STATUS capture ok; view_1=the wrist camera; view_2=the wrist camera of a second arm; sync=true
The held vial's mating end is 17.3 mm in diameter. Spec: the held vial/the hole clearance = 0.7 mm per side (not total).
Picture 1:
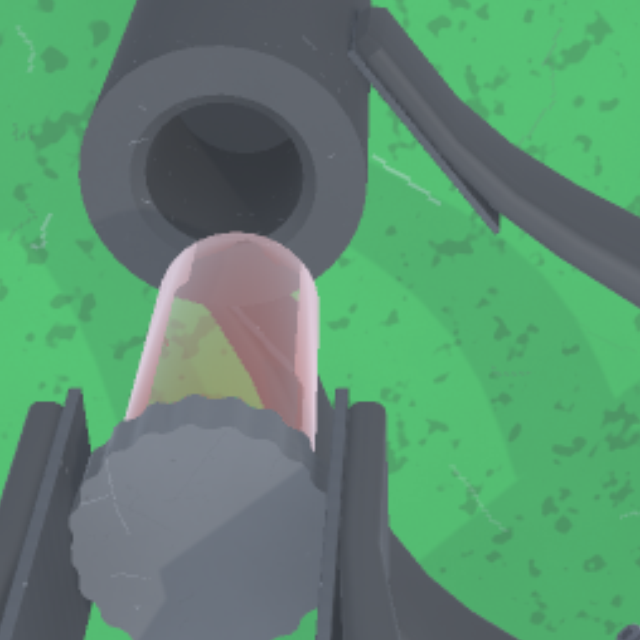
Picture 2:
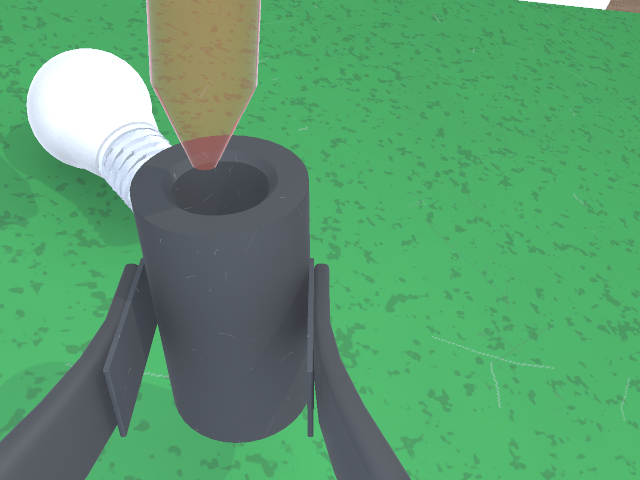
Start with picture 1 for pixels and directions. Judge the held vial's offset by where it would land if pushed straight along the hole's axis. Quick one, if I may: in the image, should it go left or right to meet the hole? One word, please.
left
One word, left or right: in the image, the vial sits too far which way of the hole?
right
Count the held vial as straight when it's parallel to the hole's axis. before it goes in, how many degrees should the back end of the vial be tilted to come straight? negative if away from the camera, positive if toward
-7°
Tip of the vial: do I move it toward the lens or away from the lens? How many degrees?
Toward the lens, 7°
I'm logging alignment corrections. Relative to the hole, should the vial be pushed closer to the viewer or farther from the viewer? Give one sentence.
It should be pushed closer to the viewer.
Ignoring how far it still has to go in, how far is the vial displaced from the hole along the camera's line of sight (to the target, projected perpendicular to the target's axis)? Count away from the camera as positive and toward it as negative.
+5.3 mm
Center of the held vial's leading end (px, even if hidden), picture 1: (245, 257)
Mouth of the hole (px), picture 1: (223, 181)
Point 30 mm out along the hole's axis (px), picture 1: (198, 303)
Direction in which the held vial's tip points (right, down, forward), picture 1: [-0.04, -0.37, 0.93]
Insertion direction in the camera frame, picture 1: [-0.02, -0.48, 0.88]
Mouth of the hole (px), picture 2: (220, 180)
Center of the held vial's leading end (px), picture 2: (204, 164)
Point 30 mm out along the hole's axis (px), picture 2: (203, 28)
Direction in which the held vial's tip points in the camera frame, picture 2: [-0.10, 0.82, 0.57]
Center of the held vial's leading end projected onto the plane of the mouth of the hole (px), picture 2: (209, 201)
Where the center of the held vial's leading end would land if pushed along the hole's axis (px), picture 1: (250, 226)
